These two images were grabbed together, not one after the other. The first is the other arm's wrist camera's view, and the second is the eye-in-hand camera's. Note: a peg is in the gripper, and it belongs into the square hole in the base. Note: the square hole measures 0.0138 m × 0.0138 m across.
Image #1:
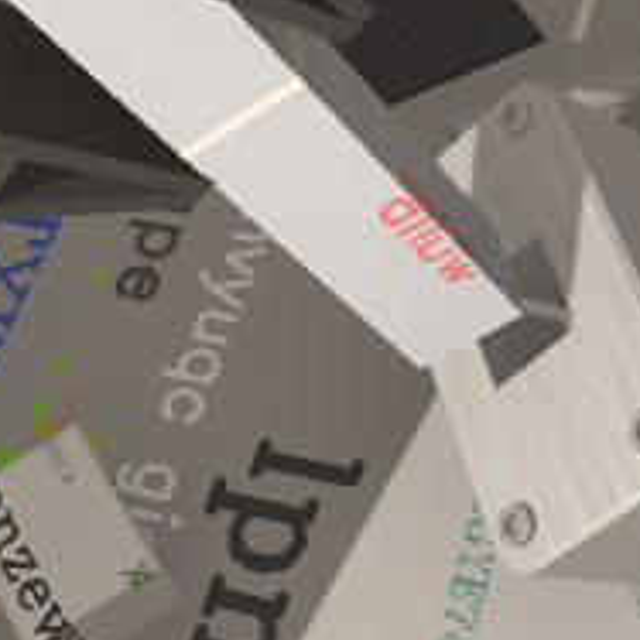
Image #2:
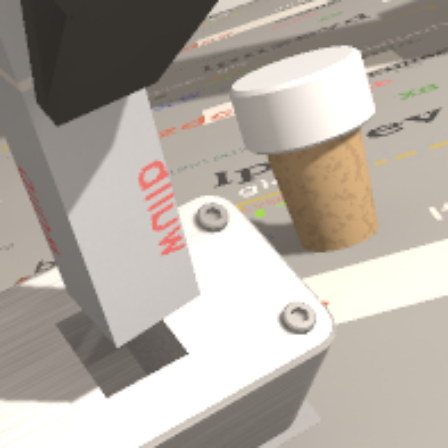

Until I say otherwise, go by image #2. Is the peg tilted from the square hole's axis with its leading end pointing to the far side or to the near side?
Near side
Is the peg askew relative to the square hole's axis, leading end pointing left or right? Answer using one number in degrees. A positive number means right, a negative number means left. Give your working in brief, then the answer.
Leading end at [133, 297]
20 mm back along its center line: [96, 189]
If it were straight, that would be at [146, 207]
The difference has a component of 52.0 px left
At about 8.39 px/mm, that's 52.0 / 8.39 = 6.2 mm
Its back end leans asin(6.2 / 20) = 18° that way, so its leading end points right
So: 18
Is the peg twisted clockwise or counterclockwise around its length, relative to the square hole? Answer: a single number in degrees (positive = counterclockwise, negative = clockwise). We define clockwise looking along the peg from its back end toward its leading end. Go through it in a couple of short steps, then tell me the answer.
Across its leading end, its midline runs from [97, 320] to [168, 275]
Matched to the square hole, that would run from [97, 320] to [168, 275]
So it's rolled about 0°
So: 0
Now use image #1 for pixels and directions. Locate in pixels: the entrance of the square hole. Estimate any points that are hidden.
[517, 311]
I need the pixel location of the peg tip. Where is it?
[462, 301]
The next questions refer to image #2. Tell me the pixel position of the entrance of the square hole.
[121, 338]
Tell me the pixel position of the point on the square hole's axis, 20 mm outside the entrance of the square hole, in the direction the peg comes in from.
[131, 259]
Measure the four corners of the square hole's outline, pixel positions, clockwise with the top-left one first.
[54, 323], [134, 283], [189, 353], [106, 398]
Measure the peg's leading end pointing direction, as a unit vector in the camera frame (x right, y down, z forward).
[0.29, 0.69, 0.67]
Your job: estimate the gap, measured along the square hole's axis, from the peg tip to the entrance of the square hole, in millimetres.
10.0
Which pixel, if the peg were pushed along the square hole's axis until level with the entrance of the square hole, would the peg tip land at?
[128, 335]
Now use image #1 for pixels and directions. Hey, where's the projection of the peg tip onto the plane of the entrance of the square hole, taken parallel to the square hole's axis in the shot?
[520, 319]
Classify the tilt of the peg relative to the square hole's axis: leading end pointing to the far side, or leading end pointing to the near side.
Far side
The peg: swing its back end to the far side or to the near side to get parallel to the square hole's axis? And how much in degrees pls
5° to the far side
